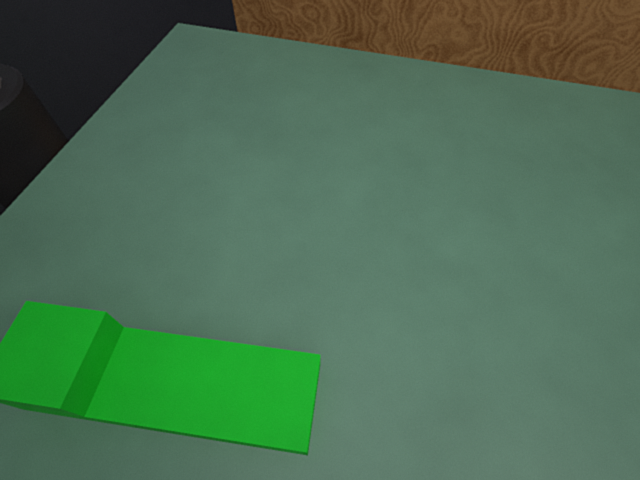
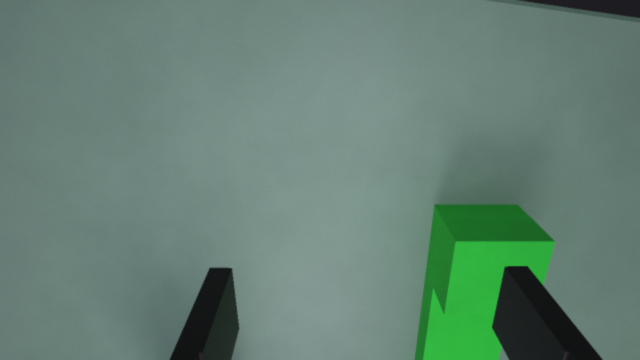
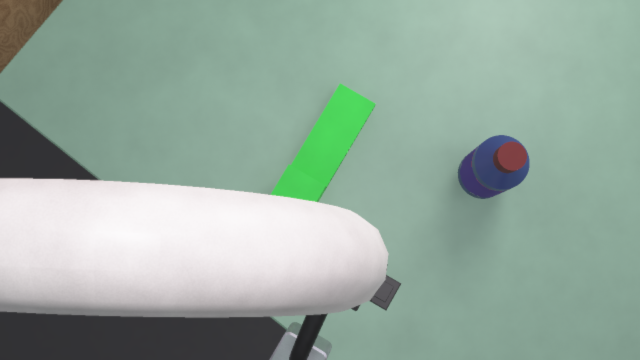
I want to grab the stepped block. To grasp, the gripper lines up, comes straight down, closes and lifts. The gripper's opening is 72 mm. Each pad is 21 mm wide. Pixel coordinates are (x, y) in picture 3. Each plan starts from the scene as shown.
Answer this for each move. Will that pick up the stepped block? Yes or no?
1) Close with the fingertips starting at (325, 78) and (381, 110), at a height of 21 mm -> No
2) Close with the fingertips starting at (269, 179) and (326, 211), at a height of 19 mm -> Yes
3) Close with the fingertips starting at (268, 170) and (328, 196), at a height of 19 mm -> Yes
